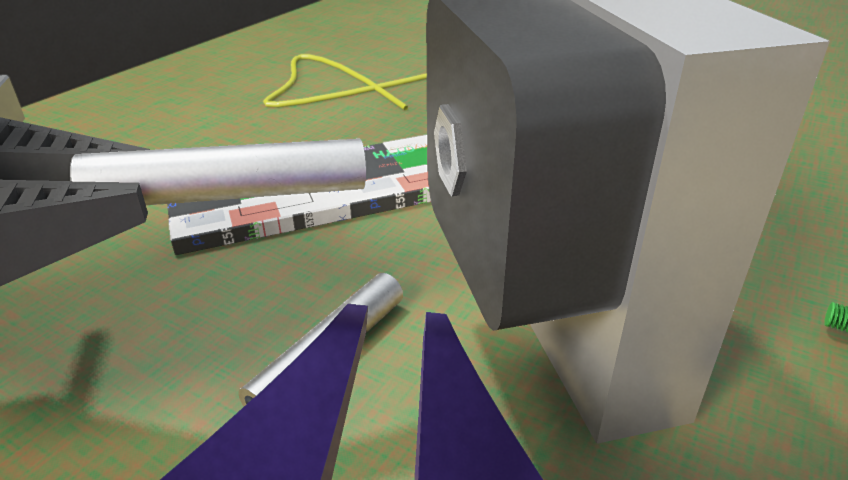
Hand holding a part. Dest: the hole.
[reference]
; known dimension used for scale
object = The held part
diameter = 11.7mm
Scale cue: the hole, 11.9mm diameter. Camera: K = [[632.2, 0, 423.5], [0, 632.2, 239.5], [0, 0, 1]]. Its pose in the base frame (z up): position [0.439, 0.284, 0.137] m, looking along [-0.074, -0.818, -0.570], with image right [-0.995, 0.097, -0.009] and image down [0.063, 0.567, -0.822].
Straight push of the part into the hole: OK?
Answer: Not yet. Tilt the part's back end 3° down in the image and 3° away from the camera, pivoting on its tip. Move the part 1 mm up in the image and 1 mm away from the camera. Then push it straight in.

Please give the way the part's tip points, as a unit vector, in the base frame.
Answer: [-0.98, -0.16, -0.07]

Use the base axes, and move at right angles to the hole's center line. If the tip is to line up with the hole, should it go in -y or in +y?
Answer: -y

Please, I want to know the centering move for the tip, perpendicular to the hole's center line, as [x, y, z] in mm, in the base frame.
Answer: [0.2, -1.5, 0.0]

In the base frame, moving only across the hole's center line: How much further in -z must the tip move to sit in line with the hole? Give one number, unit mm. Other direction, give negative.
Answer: 0
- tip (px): (361, 164)
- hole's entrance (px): (444, 151)
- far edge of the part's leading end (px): (357, 164)
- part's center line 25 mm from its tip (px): (249, 171)
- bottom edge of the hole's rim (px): (447, 175)
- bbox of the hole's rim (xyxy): [438, 126, 451, 175]
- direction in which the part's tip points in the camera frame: [0.96, -0.09, 0.25]
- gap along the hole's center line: 20 mm
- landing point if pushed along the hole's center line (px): (446, 153)
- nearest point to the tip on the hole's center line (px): (360, 161)
